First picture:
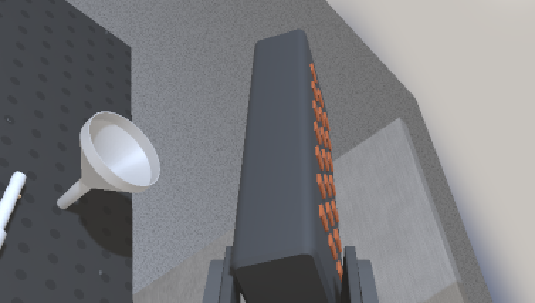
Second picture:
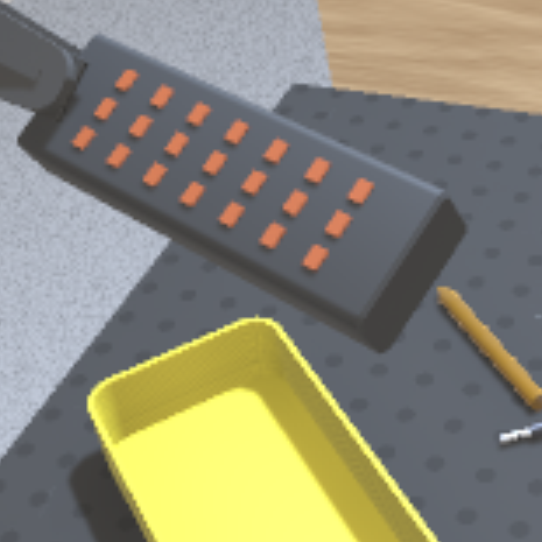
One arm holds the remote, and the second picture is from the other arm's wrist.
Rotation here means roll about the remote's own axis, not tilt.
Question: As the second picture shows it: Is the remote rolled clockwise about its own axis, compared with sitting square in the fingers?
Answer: Yes
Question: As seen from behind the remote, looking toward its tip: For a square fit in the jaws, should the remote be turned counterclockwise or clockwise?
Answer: Clockwise
